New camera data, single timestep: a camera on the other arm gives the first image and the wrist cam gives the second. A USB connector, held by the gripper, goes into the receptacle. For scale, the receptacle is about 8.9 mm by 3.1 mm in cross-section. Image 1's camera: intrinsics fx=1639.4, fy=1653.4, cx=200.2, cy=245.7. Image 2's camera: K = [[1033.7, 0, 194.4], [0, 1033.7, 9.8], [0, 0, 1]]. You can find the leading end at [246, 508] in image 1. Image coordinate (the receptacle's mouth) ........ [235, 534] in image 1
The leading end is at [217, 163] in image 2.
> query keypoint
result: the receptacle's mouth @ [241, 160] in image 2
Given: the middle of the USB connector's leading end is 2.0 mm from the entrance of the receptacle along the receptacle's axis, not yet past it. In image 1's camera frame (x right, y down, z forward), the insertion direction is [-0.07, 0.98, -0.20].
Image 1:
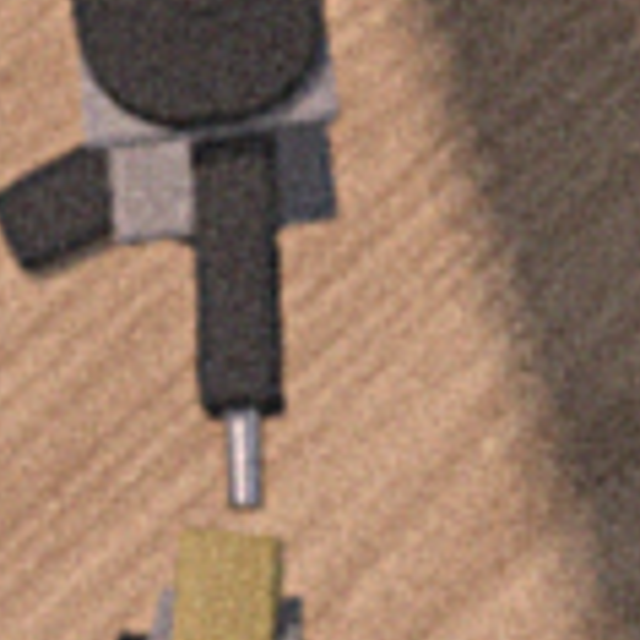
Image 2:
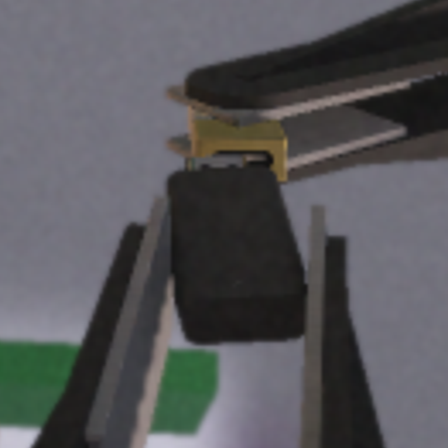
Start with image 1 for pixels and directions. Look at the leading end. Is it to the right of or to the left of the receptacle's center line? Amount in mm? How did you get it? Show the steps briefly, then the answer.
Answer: Leading end at [246, 508], receptacle at [235, 534]
Gap along the axis ≈ 2.0 mm
Pushed straight in, it lands at [245, 536]
Its miss has a component of 9.7 px right
Scale that way ≈ 13.94 px/mm
Offset = 9.7 / 13.94 = 0.7 mm
Answer: Right, 0.7 mm

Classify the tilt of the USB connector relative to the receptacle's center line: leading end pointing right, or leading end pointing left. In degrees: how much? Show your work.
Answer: Leading end at [246, 508]
20 mm back along its center line: [238, 238]
If it were straight, that would be at [263, 239]
The difference has a component of 25.1 px left
At about 13.26 px/mm, that's 25.1 / 13.26 = 1.9 mm
Its tail end leans asin(1.9 / 20) = 5° that way, so its leading end points right
Answer: Right, 5°

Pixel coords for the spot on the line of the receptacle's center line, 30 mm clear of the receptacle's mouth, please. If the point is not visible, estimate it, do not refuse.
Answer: [261, 121]

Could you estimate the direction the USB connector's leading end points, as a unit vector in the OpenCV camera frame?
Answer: [0.03, 0.98, -0.20]

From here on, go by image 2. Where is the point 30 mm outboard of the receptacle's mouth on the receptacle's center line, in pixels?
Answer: [269, 258]

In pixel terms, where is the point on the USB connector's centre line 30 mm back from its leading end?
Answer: [239, 286]

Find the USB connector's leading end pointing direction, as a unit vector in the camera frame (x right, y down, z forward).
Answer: [-0.06, -0.31, 0.95]

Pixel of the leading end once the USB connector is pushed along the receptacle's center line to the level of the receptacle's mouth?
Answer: [215, 158]
